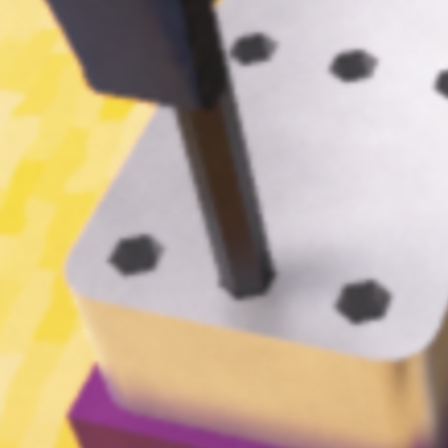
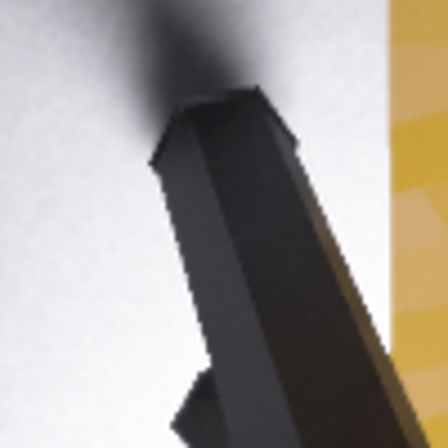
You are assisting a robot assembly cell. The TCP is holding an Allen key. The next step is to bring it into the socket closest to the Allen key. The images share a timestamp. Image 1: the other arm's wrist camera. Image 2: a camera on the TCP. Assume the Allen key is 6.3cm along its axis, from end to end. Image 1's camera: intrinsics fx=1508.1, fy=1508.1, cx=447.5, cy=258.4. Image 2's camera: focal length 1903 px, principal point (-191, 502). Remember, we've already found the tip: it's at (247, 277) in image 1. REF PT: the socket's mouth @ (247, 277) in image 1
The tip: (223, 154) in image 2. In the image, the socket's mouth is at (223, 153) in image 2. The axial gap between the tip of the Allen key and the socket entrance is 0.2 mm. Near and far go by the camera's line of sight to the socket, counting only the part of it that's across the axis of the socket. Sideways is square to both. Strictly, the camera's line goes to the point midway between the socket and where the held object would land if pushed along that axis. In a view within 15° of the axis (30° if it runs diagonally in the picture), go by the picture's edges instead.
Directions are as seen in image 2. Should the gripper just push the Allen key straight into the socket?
Yes. It's lined up and straight, so push it straight in.
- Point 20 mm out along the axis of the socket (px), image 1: (227, 193)
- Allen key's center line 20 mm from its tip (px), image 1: (227, 193)
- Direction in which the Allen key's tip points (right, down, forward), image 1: [0.06, 0.65, 0.76]
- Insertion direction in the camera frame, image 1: [0.06, 0.65, 0.76]
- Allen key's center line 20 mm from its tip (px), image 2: (272, 287)
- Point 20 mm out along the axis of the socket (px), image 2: (271, 286)
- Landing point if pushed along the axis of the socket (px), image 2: (223, 153)
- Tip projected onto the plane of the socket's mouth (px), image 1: (247, 277)
